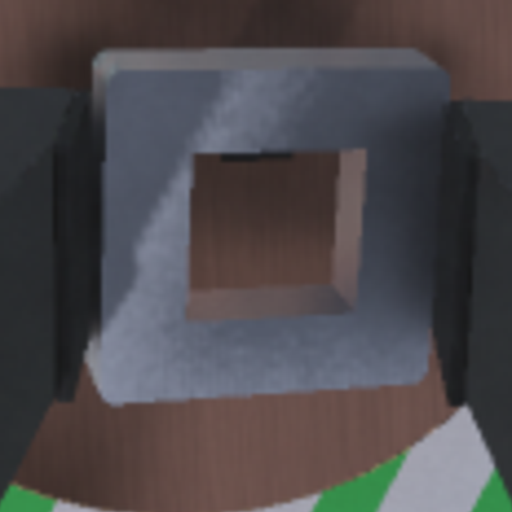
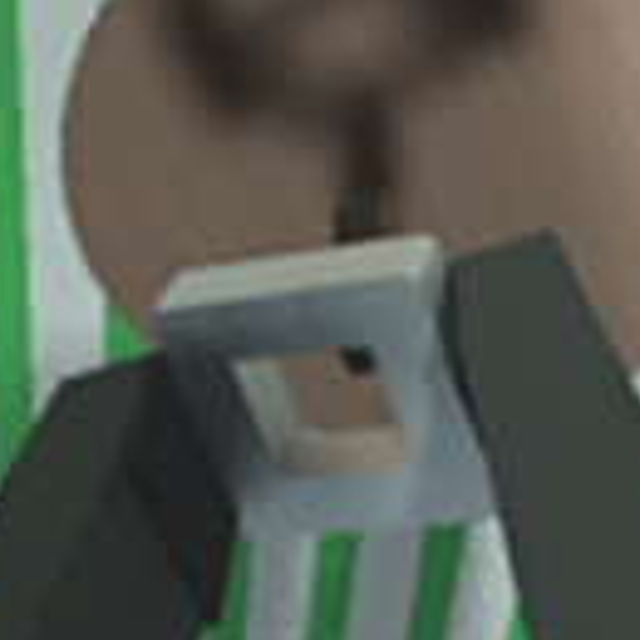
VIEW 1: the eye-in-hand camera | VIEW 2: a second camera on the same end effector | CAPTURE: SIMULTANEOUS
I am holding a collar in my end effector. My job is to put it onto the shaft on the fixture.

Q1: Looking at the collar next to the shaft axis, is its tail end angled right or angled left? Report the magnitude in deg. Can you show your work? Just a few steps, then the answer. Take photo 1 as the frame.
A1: Leading end at x=255, y=208
10 mm back along its center line: x=286, y=248
If it were straight, that would be at x=257, y=229
The difference has a component of 28.8 px right
At about 12.88 px/mm, that's 28.8 / 12.88 = 2.2 mm
Its tail end leans asin(2.2 / 10) = 13° that way, so its leading end points left
Answer: 13° right
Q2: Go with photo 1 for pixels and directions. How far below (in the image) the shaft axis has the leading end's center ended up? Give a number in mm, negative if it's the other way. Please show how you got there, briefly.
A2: Leading end at x=255, y=208, shaft at x=255, y=125
Gap along the axis ≈ 9.9 mm
Pushed straight on, it lands at x=253, y=191
Its miss has a component of 66.3 px down in the image
Scale that way ≈ 11.18 px/mm
Offset = 66.3 / 11.18 = 5.9 mm
Answer: 5.9
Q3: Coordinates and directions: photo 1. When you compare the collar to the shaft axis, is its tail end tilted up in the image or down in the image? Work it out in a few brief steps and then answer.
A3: Leading end at x=255, y=208
10 mm back along its center line: x=286, y=248
If it were straight, that would be at x=257, y=229
The difference has a component of 21.0 px down in the image
At about 12.54 px/mm, that's 21.0 / 12.54 = 1.7 mm
Its tail end leans asin(1.7 / 10) = 10° that way, so its leading end points up in the image
Answer: Down
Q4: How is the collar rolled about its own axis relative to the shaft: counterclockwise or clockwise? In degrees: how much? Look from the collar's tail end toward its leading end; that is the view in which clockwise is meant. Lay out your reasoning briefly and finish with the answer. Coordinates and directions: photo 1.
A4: Across its leading end, its midline runs from x=88, y=214 to x=412, y=203
Matched to the shaft, that would run from x=88, y=227 to x=413, y=191
So it's rolled about 5° clockwise
Answer: 5° clockwise
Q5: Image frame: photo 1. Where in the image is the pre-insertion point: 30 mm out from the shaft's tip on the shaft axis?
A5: x=262, y=171
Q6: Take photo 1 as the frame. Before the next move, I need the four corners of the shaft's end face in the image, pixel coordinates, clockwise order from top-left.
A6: x=216, y=91, x=289, y=87, x=293, y=158, x=220, y=162
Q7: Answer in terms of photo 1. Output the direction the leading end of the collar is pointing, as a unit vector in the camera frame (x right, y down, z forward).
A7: [-0.32, -0.31, 0.89]
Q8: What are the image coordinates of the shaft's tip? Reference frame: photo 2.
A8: x=367, y=348
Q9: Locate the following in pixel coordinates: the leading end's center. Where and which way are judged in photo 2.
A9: x=346, y=371
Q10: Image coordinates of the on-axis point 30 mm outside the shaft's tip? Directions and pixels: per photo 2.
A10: x=365, y=574
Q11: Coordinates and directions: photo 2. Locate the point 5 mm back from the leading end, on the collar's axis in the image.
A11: x=330, y=403
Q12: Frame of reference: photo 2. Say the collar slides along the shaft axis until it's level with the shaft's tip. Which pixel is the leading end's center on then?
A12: x=348, y=307
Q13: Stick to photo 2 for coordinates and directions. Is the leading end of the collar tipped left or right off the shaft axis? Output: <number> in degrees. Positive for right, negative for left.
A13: 16
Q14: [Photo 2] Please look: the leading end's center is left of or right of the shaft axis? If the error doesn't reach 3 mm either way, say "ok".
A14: ok
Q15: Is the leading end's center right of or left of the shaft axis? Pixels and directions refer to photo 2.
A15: Left
